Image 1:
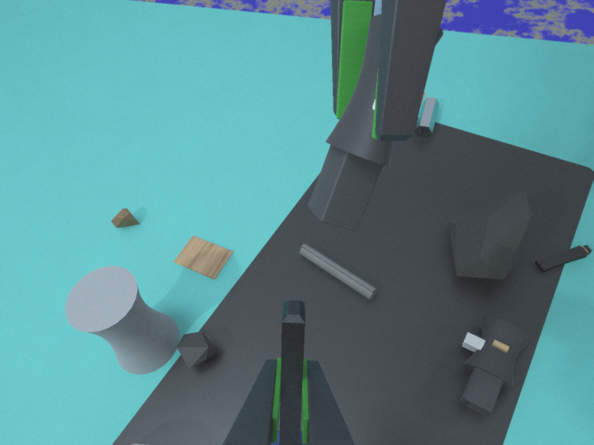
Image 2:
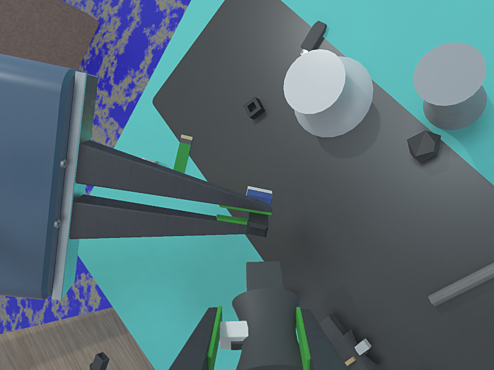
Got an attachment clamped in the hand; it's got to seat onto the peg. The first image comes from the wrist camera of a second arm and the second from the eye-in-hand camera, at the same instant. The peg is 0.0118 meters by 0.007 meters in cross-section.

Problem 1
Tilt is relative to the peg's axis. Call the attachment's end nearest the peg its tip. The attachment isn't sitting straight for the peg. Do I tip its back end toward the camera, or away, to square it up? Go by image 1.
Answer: Toward
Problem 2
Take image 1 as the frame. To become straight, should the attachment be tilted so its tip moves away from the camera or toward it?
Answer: It should be tilted so its tip moves away from the camera.
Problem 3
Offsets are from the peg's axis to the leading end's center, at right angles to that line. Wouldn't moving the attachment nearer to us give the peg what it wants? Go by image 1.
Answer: Yes
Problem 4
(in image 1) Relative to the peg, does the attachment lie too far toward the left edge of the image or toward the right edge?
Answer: It lies too far toward the right edge.
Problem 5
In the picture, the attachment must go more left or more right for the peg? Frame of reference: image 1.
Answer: More left
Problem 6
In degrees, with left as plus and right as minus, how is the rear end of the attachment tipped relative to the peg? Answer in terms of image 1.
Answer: -17°
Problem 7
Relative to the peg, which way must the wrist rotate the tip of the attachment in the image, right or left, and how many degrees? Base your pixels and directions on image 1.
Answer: Right, 17 degrees
